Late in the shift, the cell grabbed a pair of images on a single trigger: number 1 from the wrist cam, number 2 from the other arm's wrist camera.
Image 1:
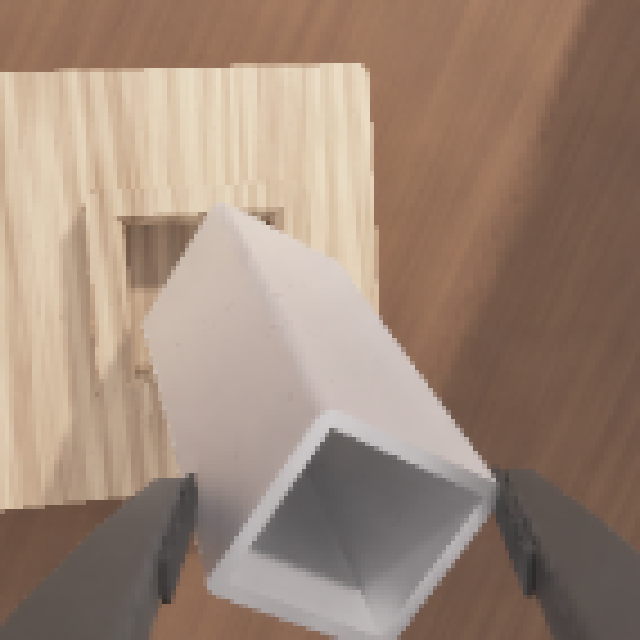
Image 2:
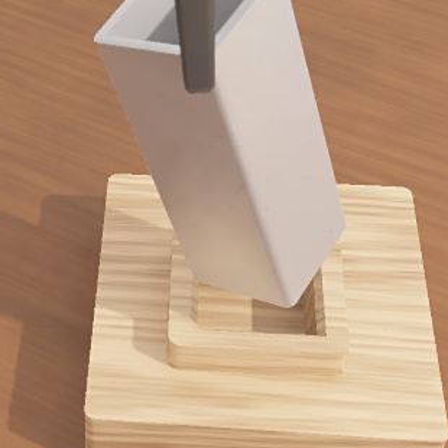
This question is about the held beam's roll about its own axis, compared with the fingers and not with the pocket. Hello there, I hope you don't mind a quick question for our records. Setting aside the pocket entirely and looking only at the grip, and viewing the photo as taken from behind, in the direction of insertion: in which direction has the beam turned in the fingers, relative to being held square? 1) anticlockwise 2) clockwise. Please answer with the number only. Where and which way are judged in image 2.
2

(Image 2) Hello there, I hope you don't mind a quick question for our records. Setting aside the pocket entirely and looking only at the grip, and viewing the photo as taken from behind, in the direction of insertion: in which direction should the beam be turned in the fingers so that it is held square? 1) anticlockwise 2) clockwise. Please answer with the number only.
1

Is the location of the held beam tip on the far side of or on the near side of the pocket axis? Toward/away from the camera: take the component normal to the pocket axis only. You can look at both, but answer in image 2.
near side

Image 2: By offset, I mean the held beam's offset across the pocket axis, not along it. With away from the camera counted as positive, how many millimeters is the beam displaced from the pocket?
-5 mm

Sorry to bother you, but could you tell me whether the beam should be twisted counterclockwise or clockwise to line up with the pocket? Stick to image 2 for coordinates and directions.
Counterclockwise

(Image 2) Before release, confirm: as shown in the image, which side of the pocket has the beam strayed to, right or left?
Right

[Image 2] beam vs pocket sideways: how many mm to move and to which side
2 mm, left

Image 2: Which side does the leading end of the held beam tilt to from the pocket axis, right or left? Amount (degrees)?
19 degrees right
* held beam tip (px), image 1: (243,297)
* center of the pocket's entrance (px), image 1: (205,297)
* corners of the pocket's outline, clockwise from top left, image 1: (125,226), (274,218), (282,364), (135,377)
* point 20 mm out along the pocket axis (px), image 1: (219,305)
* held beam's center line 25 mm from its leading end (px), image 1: (271,355)
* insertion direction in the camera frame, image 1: [-0.21, -0.10, 0.97]
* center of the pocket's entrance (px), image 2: (256,282)
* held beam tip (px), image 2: (269,251)
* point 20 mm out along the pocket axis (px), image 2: (265,231)
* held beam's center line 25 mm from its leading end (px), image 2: (246,182)
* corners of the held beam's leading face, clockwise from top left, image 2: (248,198), (349,222), (291,309), (190,279)
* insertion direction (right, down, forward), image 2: [0.03, 0.64, 0.77]
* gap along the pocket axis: 18 mm
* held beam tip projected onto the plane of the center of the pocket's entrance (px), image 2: (261,297)
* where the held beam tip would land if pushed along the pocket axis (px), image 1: (228,290)

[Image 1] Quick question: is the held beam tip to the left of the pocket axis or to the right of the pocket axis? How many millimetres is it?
5 mm right
